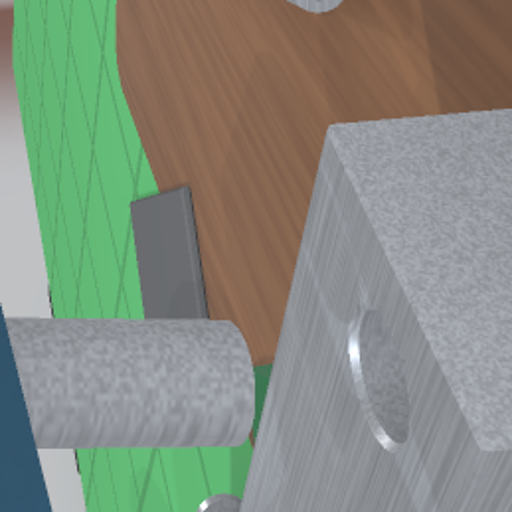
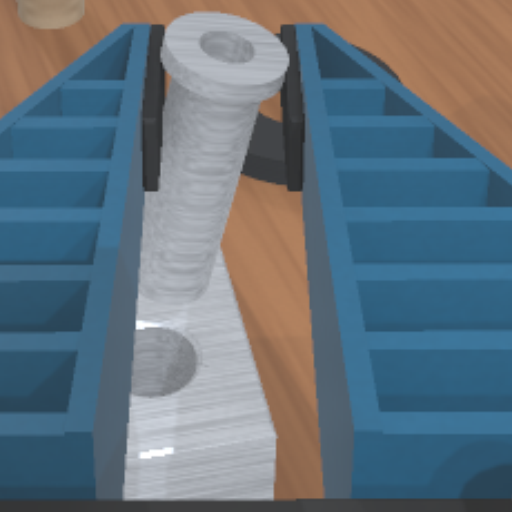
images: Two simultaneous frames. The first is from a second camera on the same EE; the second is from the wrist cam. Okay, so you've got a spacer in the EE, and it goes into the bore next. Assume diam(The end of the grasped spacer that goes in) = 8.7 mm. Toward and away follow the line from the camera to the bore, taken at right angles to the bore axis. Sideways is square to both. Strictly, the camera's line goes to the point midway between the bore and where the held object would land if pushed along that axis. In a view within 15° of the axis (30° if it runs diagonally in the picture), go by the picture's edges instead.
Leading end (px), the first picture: x=228, y=382
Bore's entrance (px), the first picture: x=377, y=375
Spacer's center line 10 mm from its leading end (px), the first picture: x=98, y=381
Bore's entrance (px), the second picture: x=152, y=357
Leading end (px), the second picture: x=167, y=272
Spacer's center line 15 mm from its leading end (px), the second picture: x=198, y=154
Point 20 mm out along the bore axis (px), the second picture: x=150, y=207
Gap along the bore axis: 12 mm
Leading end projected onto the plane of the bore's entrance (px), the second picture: x=167, y=356
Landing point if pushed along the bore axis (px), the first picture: x=382, y=367
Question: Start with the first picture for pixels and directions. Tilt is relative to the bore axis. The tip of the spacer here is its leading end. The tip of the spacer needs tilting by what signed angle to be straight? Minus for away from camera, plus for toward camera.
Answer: +11°
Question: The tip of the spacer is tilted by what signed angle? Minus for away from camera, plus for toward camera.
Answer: -11°
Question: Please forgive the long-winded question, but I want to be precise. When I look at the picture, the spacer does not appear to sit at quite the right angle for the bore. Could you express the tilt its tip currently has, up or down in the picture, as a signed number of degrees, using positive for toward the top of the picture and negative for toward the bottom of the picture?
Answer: -5°
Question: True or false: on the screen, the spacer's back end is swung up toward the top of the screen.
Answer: True
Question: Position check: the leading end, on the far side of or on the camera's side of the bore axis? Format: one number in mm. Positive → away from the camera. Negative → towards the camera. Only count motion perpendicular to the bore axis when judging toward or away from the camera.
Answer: -1
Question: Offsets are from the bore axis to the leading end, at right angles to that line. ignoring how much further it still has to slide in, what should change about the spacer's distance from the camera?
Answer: make it farther
